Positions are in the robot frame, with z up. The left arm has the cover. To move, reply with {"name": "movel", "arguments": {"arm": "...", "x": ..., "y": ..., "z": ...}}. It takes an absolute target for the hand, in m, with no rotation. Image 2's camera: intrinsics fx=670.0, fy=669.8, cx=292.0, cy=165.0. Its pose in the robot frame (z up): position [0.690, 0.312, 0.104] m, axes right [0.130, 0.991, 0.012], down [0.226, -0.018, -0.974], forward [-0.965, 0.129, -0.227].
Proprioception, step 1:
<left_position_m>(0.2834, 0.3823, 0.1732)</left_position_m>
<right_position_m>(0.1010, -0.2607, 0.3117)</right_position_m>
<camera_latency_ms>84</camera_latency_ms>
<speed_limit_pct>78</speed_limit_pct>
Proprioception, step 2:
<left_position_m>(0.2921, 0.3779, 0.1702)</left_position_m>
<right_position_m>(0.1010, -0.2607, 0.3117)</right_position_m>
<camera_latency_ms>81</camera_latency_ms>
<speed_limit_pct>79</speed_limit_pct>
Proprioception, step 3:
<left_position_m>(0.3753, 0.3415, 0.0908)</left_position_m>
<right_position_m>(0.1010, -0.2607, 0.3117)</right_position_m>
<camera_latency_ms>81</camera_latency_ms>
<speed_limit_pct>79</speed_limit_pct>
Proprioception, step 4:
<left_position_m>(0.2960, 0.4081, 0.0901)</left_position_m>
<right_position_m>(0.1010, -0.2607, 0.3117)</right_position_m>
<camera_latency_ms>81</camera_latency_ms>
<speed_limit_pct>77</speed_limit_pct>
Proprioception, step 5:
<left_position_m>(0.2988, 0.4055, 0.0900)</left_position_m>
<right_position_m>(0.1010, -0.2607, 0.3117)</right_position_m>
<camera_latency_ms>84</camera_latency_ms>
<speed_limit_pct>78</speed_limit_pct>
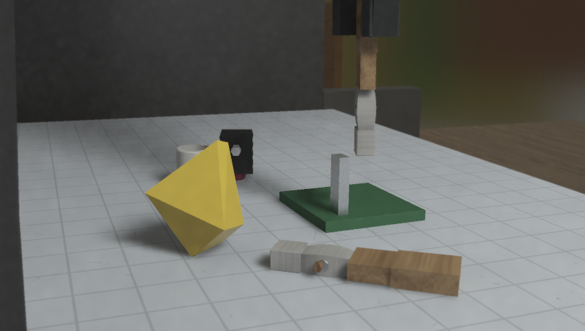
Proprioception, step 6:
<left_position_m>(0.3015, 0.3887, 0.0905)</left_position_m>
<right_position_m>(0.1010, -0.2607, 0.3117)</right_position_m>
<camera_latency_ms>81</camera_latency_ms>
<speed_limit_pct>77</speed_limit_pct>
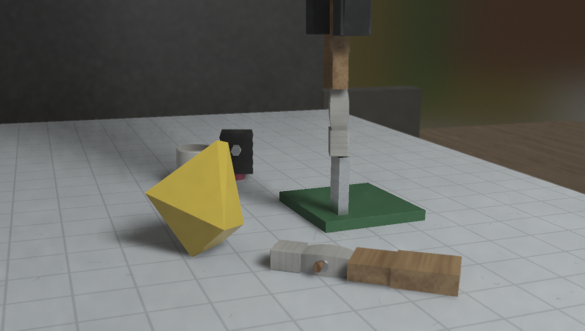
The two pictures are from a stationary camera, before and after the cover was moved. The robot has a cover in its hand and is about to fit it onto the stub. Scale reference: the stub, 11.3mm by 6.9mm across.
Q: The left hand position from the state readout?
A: (0.3015, 0.3887, 0.0905)

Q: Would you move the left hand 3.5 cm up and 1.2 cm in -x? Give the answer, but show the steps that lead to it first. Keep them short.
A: Now at (0.3015, 0.3887, 0.0905)
Move by (-0.0120, 0.0000, 0.0350)
x: 0.3015 - 0.0120 = 0.2895
y: 0.3887 + 0.0000 = 0.3887
z: 0.0905 + 0.0350 = 0.1255
=> {"name": "movel", "arguments": {"arm": "left", "x": 0.2895, "y": 0.3887, "z": 0.1255}}
